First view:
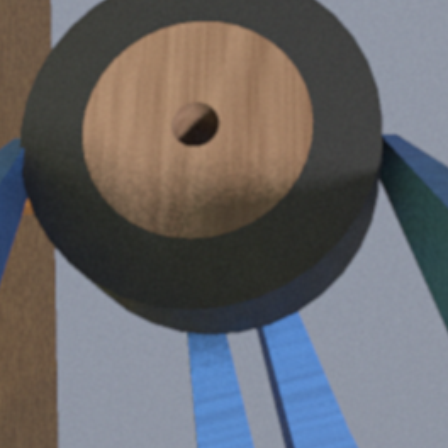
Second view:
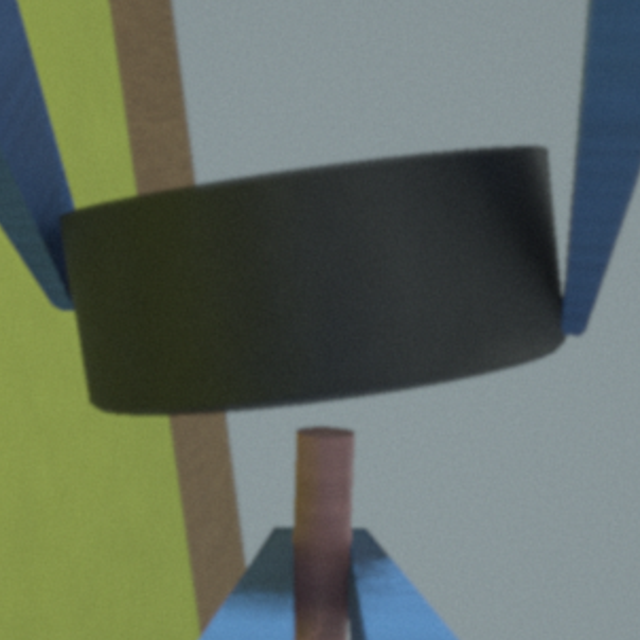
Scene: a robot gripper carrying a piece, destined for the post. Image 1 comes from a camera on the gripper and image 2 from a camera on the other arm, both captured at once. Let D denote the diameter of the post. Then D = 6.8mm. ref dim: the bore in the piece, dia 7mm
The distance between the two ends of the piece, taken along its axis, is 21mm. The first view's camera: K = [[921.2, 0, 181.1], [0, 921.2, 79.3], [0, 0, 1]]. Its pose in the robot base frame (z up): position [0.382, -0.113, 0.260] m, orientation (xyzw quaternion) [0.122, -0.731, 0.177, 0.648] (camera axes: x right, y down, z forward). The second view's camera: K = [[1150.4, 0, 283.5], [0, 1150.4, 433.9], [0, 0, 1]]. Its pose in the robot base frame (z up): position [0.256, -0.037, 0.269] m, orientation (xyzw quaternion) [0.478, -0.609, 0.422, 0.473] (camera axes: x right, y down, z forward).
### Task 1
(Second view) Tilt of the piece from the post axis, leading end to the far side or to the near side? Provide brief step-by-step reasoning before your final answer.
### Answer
If it were straight, the piece would be seen about 82° from end-on
It's seen about 84° from end-on
Its tail end leans 84 - 82 = 2° to the far side, so its leading end points to the near side
Answer: near side
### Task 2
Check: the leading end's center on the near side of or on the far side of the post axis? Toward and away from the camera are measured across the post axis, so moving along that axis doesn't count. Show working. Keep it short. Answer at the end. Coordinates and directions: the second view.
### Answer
The second view: leading end at (325, 372), post at (325, 431)
The first view: leading end at (215, 171), post at (213, 176)
Let g be the gap along the axis, d the offset away from the second view's camera, and s the offset to the right in the second view
s ≈ -0.2 mm
In the second view it looks 6.6 mm out along the axis: 0.98 g + 0.19 d = 6.6
In the first view it looks 0.9 mm out along the axis: 0.32 g + 0.91 d + 0.27 s = 0.9
Solving: g = 7.0 mm, d = -1.4 mm
Answer: near side
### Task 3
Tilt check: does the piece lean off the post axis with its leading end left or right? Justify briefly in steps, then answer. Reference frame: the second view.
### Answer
Leading end at (325, 372)
20 mm back along its center line: (302, 190)
If it were straight, that would be at (332, 188)
The difference has a component of 30.1 px left
At about 9.25 px/mm, that's 30.1 / 9.25 = 3.3 mm
Its tail end leans asin(3.3 / 20) = 9° that way, so its leading end points right
Answer: right
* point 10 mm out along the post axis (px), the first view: (215, 156)
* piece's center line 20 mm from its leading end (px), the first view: (195, 125)
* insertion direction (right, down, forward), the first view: [0.00, 0.42, 0.91]
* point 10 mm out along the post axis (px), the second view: (328, 344)
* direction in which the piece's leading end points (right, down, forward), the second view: [0.13, 0.98, 0.15]
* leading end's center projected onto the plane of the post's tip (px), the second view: (323, 434)
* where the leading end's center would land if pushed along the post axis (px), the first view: (214, 184)
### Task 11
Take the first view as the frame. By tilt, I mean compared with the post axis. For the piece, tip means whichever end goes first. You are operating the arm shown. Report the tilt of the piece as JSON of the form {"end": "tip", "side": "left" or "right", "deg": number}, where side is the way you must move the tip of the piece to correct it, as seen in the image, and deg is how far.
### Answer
{"end": "tip", "side": "left", "deg": 10}
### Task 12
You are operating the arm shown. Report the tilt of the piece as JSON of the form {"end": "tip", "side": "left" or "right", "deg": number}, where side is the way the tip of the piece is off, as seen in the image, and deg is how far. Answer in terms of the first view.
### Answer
{"end": "tip", "side": "right", "deg": 10}
